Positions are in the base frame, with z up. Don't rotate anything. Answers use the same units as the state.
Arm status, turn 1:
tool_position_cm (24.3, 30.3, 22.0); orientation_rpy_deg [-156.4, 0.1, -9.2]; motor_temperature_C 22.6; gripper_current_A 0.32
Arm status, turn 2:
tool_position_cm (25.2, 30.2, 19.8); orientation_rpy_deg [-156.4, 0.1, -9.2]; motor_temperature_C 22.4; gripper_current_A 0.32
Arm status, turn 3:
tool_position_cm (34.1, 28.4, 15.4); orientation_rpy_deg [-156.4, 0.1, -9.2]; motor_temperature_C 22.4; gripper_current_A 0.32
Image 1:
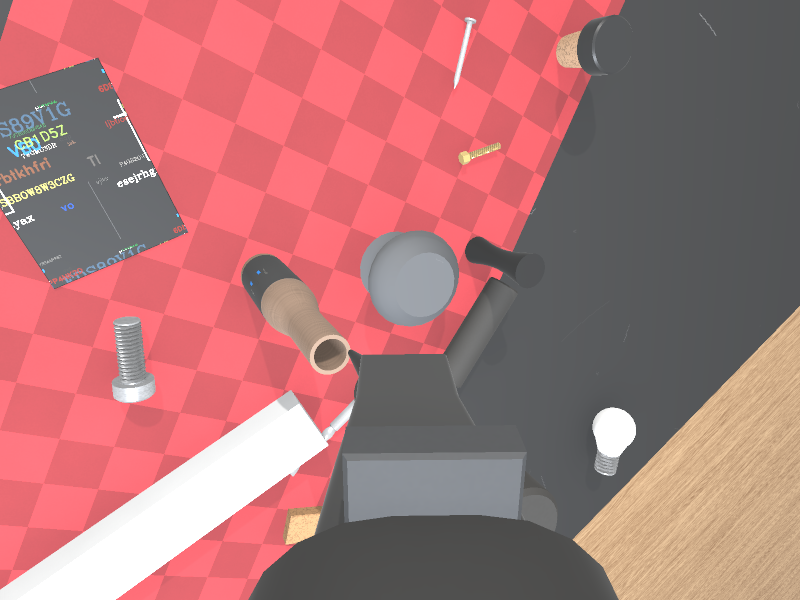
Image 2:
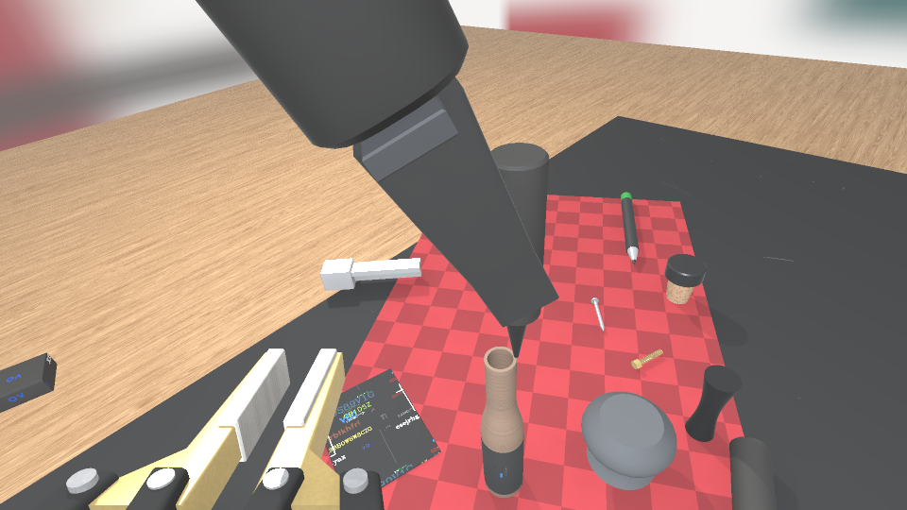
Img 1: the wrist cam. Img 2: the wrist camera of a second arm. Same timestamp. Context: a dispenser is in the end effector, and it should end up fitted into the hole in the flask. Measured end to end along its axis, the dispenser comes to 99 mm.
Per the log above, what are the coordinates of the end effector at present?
(34.1, 28.4, 15.4)
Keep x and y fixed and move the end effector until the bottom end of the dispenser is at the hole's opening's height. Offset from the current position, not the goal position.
(0.0, 0.0, 0.0)
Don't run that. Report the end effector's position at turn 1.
(24.3, 30.3, 22.0)
